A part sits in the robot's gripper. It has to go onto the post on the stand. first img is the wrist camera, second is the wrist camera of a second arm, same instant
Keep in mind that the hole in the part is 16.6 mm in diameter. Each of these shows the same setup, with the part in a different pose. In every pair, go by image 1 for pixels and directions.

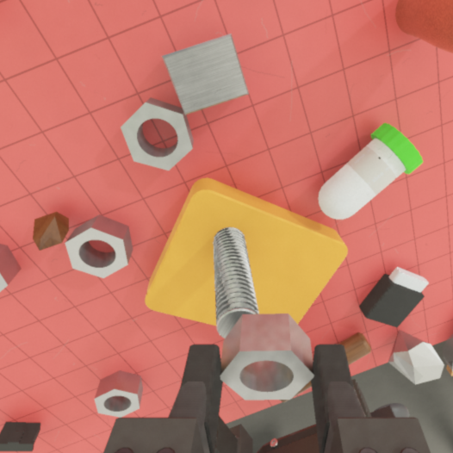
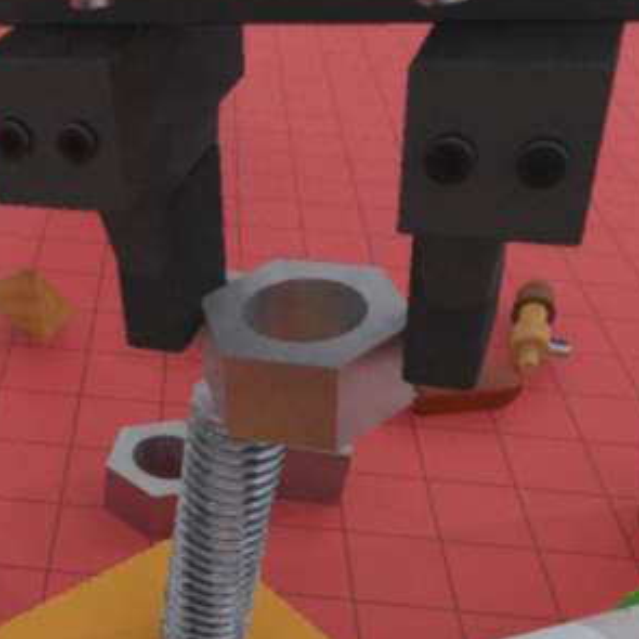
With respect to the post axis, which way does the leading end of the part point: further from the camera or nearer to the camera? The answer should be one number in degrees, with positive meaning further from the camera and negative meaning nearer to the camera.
-3
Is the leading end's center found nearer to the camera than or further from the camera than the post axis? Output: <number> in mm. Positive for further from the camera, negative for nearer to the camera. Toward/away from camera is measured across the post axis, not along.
3
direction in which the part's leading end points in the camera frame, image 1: [0.00, -0.52, 0.85]

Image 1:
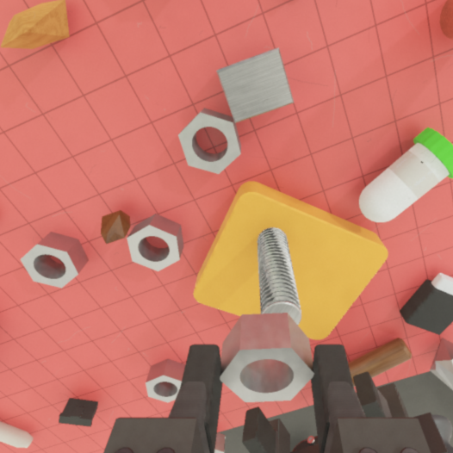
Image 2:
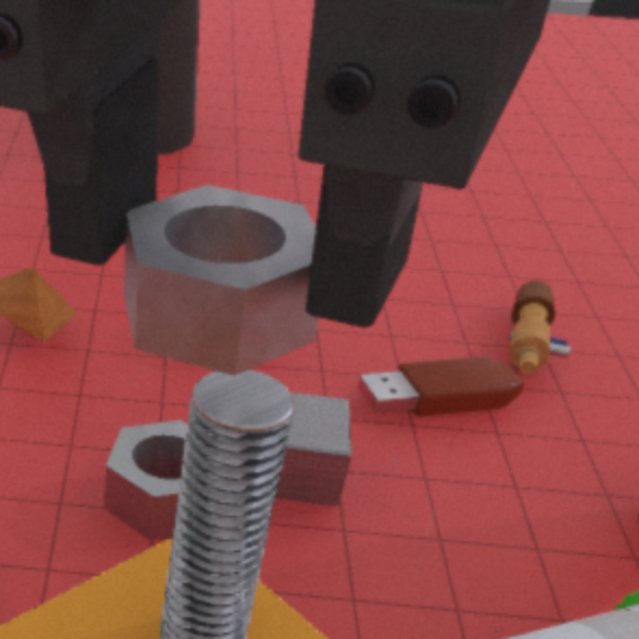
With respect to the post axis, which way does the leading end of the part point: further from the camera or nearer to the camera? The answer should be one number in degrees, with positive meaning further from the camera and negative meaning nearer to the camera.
-2
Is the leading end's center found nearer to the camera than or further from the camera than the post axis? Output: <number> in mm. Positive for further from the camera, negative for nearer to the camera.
-2
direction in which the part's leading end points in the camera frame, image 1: [-0.03, -0.48, 0.87]

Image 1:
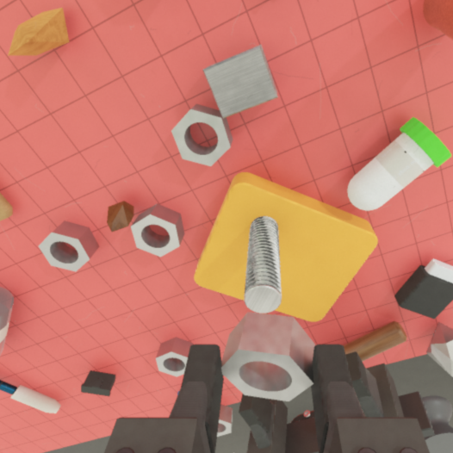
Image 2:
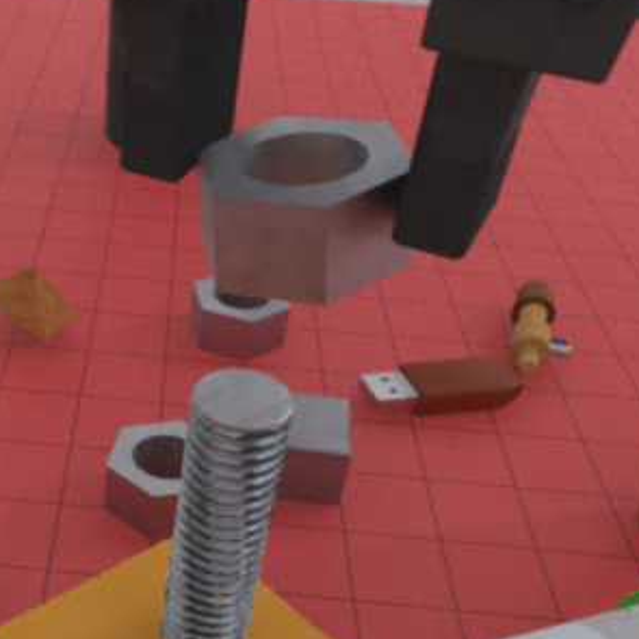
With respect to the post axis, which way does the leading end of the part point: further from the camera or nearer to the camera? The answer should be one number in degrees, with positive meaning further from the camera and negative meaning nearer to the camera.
-5
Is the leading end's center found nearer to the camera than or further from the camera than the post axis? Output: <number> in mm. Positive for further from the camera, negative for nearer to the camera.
-5
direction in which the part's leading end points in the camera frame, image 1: [0.16, -0.55, 0.82]

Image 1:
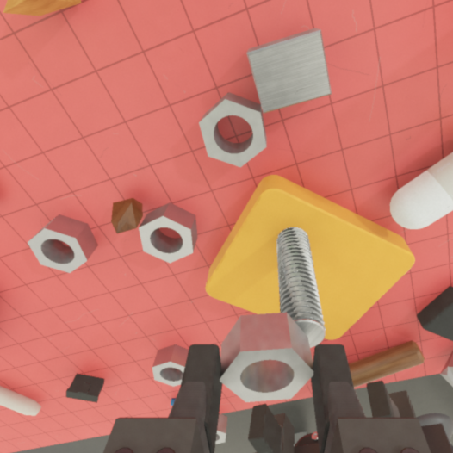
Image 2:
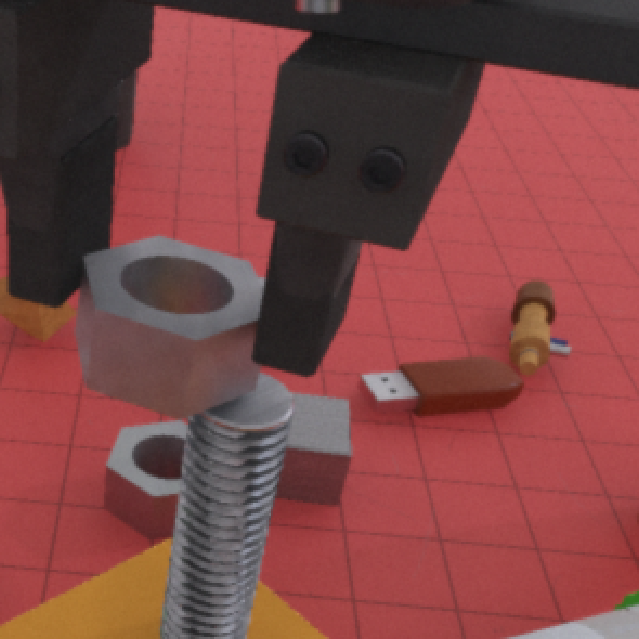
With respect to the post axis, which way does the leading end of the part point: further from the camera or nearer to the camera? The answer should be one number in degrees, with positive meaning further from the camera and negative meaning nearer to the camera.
1
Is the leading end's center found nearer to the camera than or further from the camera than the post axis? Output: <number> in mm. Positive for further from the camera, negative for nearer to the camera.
-1
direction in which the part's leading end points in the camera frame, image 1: [-0.06, -0.50, 0.86]
